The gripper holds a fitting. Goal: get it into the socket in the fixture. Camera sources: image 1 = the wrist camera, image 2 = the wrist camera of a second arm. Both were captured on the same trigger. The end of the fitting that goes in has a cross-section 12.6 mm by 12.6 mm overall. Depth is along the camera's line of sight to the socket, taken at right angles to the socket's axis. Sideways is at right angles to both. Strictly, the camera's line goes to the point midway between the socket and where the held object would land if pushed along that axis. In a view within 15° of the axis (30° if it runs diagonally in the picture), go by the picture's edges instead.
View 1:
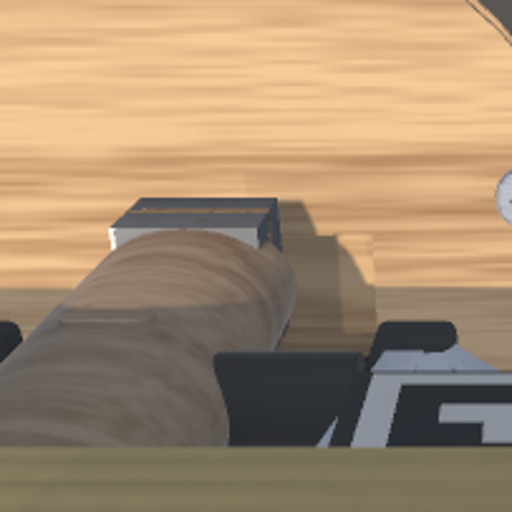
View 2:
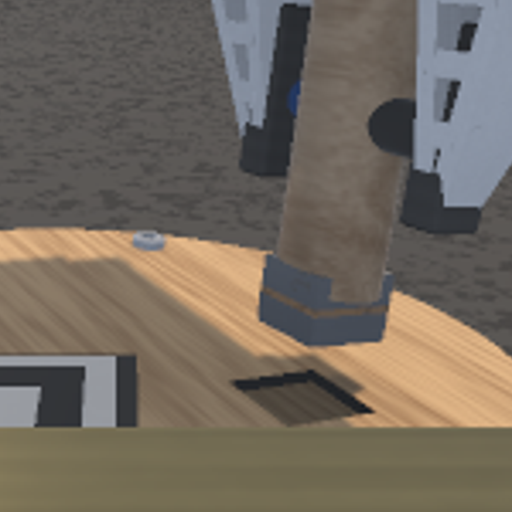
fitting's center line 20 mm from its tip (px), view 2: [340, 190]
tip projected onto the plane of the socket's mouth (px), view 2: [312, 370]

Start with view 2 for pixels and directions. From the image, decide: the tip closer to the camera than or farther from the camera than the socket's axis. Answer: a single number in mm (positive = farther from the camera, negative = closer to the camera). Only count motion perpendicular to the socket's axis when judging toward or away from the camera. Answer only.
10
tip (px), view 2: [318, 331]
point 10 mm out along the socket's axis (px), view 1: [294, 343]
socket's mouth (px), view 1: [305, 301]
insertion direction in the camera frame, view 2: [-0.08, 0.91, 0.41]

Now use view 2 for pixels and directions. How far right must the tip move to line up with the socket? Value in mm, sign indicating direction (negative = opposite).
-1
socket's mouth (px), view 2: [301, 396]
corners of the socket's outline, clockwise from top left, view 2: [227, 381], [313, 369], [376, 412], [287, 427]
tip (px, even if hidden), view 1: [218, 261]
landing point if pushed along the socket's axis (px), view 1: [228, 238]
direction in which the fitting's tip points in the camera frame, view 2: [-0.09, 0.93, 0.34]
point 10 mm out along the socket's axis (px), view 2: [312, 328]

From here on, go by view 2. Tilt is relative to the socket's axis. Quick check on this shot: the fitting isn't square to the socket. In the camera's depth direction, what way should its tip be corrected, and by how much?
Away from the camera, 4°

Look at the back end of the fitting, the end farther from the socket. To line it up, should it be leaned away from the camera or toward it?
Toward it
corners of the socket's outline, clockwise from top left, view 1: [227, 236], [372, 234], [379, 363], [242, 365]

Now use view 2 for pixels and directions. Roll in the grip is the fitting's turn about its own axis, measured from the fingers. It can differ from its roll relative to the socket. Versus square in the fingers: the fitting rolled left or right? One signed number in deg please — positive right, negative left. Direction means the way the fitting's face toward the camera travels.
0

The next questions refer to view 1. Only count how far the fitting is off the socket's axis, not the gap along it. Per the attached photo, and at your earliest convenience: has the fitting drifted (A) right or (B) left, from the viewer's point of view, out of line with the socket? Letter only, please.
B

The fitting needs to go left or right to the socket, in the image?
Right
